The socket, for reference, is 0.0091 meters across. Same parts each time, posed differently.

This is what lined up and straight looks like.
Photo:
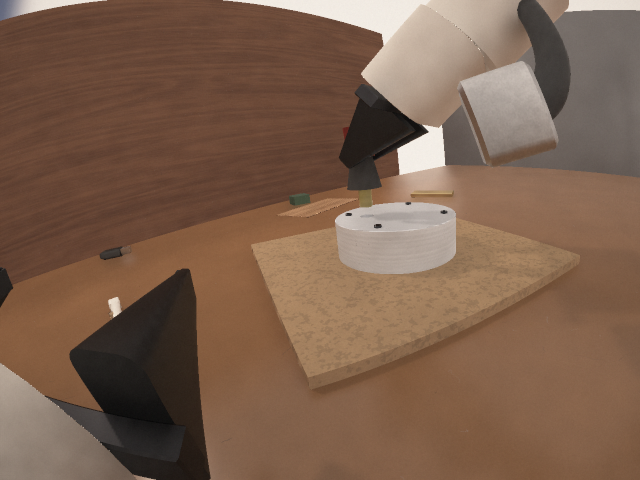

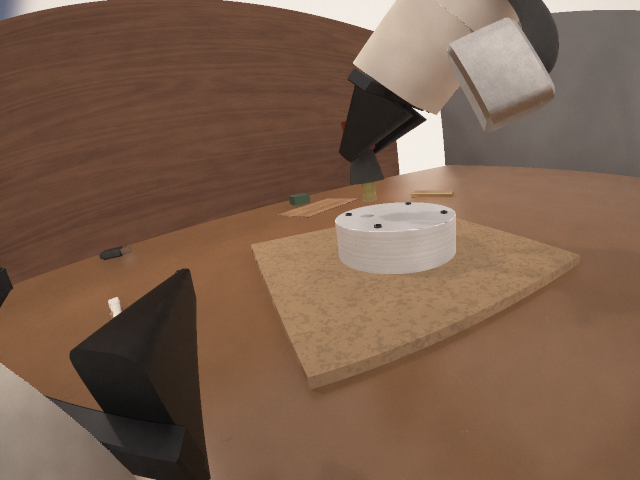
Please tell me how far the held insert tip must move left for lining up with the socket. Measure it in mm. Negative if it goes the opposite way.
+3.0

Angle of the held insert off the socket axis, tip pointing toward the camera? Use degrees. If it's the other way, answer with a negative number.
+2

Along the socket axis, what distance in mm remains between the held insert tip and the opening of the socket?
10.4 mm

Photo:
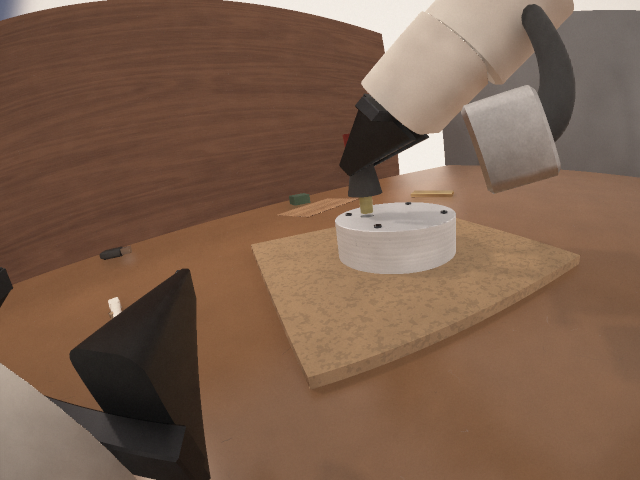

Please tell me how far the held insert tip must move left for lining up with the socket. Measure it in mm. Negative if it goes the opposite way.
+0.1

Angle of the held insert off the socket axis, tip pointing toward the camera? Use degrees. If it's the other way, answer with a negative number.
-2

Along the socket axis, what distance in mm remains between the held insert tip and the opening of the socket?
2.4 mm

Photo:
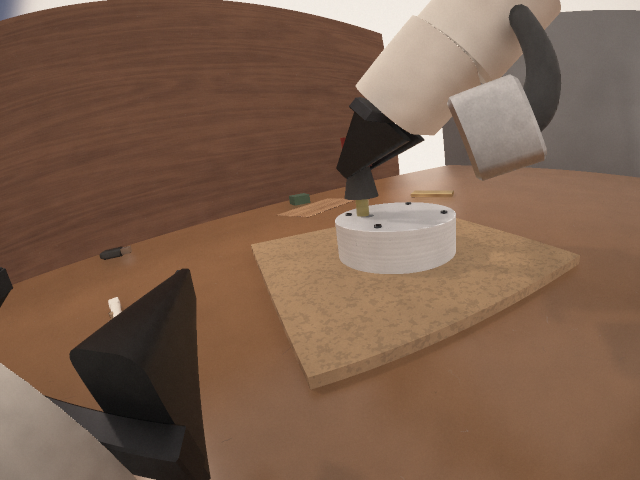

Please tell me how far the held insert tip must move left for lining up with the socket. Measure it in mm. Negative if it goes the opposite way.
-2.6

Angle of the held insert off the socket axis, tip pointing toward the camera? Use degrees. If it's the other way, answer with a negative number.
0

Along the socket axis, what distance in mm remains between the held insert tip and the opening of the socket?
0.2 mm

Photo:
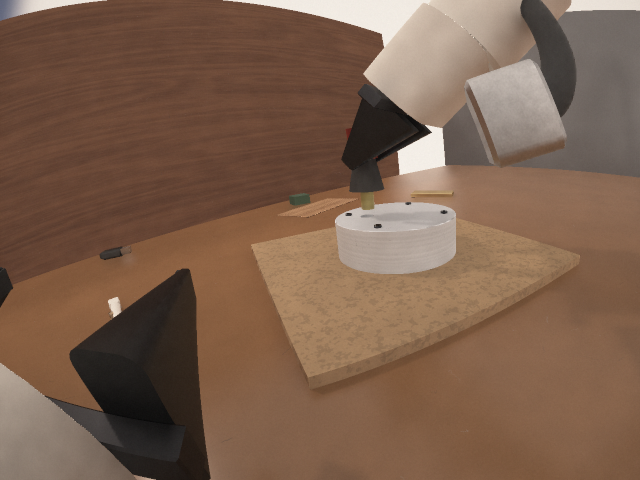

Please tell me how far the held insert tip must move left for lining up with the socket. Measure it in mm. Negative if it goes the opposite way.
+1.1

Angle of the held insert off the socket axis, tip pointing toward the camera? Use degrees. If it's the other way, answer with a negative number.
0

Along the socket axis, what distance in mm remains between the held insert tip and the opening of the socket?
5.2 mm

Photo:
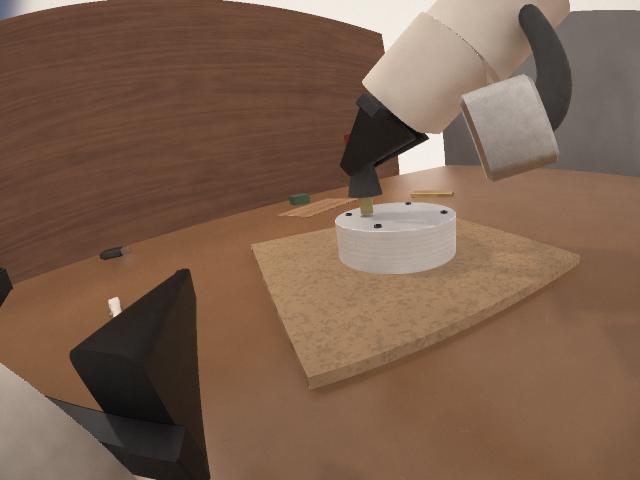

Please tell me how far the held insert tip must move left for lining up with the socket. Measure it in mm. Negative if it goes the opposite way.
+0.1

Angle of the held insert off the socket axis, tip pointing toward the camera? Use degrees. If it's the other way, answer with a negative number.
0

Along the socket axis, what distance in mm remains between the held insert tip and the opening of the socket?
1.7 mm

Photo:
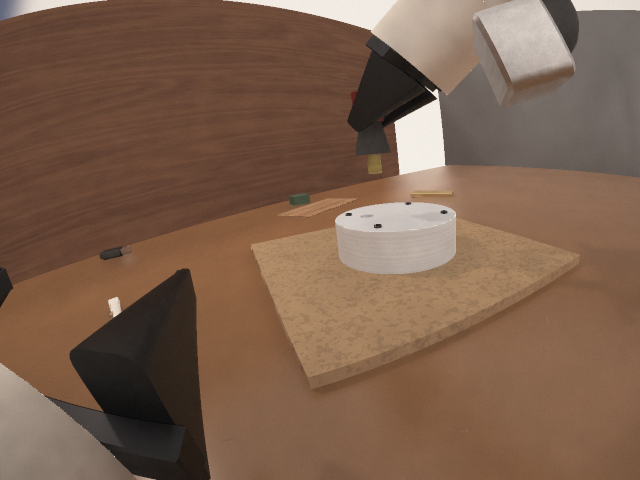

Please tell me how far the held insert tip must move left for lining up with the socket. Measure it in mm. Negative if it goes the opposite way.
+7.7

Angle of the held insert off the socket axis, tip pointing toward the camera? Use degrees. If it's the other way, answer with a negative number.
0

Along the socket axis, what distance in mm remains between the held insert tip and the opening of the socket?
27.5 mm

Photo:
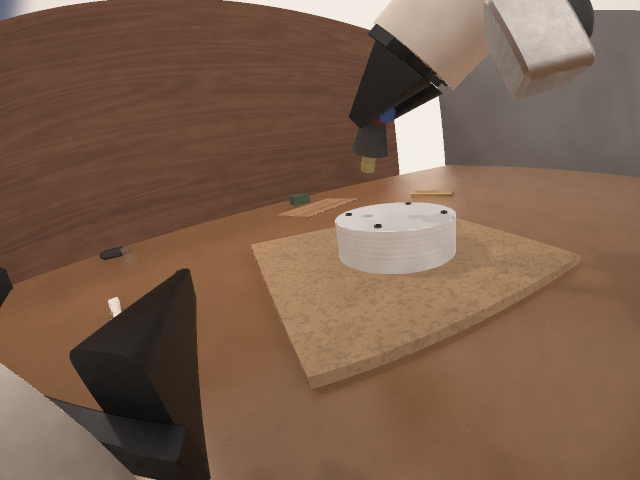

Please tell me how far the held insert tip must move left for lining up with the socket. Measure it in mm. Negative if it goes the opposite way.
+3.0

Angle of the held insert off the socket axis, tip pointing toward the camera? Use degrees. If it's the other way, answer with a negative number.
-17

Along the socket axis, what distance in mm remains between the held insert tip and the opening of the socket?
29.5 mm
